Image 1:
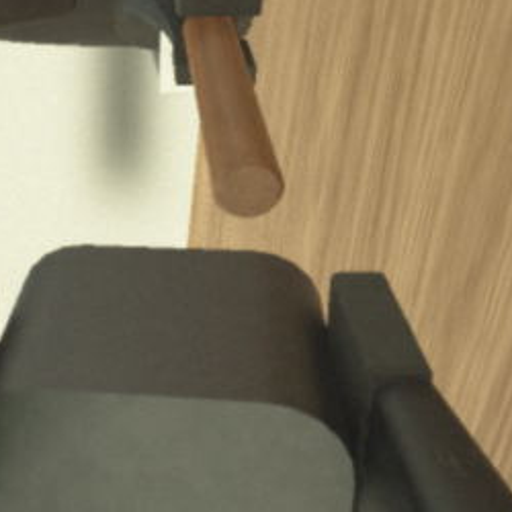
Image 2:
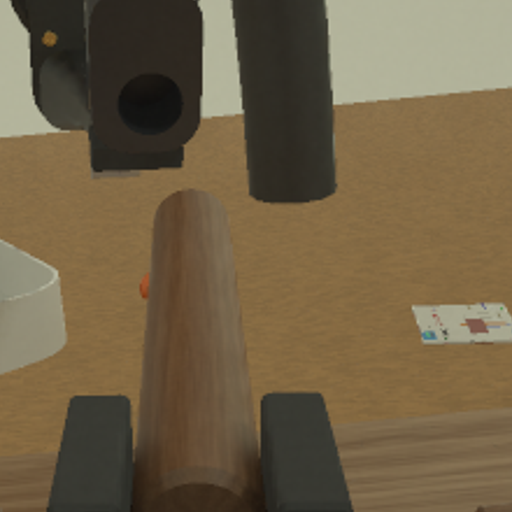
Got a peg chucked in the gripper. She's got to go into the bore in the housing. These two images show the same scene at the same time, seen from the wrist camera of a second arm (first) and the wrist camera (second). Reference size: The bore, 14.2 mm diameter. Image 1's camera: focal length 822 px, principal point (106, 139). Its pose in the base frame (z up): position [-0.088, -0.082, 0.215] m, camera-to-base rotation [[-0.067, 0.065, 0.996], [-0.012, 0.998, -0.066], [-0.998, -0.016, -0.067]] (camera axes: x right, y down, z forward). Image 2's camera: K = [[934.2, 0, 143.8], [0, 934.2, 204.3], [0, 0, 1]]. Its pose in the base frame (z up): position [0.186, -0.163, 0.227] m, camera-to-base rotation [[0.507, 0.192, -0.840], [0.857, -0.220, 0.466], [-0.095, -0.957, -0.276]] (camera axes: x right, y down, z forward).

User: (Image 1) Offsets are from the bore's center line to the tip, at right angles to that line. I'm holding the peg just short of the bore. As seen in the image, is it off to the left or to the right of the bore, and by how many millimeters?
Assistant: To the right, 3.8 mm
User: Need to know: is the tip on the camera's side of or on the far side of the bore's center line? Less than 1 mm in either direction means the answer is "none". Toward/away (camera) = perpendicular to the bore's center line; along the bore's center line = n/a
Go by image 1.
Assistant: Far side
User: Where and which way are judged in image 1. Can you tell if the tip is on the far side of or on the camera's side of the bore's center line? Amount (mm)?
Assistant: 2.8 mm to the far side
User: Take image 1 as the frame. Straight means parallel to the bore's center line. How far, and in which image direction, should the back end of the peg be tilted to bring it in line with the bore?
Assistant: 6° to the right
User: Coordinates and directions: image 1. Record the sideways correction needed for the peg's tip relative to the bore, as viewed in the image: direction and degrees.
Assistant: Left, 6°
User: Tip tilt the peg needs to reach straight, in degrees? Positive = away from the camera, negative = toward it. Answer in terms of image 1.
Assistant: -7°
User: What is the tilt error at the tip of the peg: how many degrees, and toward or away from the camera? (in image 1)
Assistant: 7° away from the camera
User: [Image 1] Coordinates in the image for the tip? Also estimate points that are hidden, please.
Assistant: (248, 191)
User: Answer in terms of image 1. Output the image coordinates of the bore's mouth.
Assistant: (227, 339)
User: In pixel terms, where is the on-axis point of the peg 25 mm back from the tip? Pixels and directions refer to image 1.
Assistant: (232, 124)
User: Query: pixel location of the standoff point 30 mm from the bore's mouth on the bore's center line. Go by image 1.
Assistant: (226, 224)
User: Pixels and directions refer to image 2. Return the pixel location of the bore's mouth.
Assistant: (150, 104)
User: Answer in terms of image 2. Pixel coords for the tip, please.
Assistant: (191, 222)
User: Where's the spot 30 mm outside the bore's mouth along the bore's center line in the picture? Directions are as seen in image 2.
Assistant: (165, 160)
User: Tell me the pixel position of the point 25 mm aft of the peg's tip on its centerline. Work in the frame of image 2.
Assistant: (192, 284)
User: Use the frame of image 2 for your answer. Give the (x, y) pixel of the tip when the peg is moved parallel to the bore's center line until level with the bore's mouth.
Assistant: (162, 121)
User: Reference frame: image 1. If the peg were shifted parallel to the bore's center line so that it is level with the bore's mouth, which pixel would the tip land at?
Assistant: (258, 358)
